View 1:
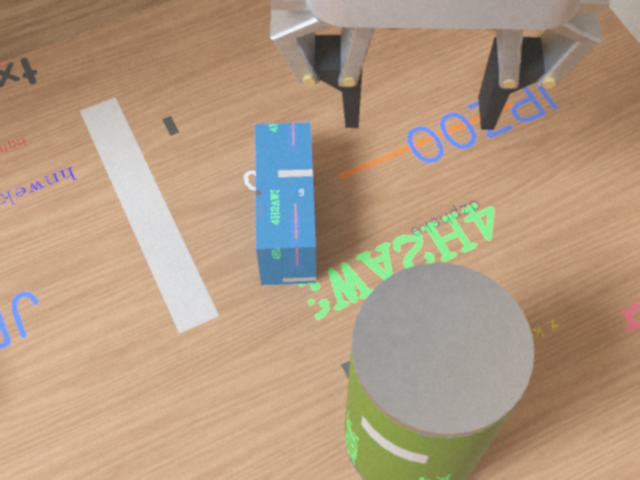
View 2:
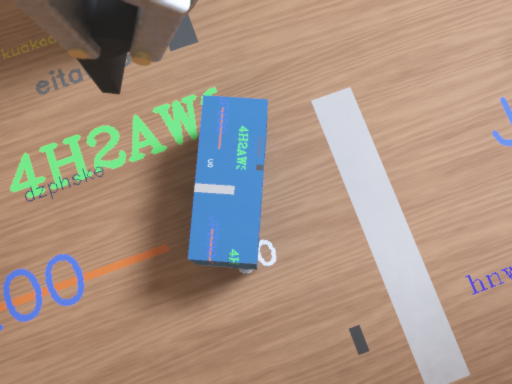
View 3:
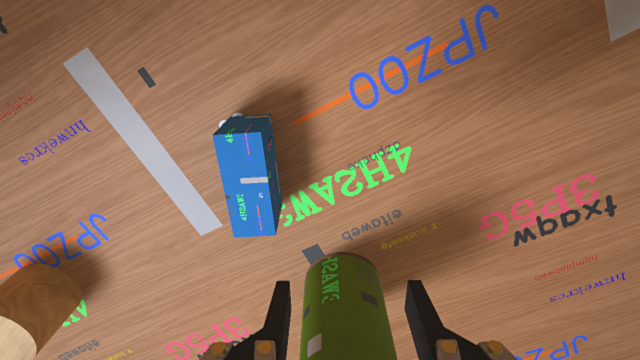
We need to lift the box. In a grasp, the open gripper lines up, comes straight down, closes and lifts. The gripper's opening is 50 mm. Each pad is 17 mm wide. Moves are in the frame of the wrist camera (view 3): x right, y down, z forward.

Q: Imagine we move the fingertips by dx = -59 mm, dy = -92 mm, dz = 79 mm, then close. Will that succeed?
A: Yes

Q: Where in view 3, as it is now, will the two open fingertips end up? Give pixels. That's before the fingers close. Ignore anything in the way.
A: (212, 117) and (287, 117)
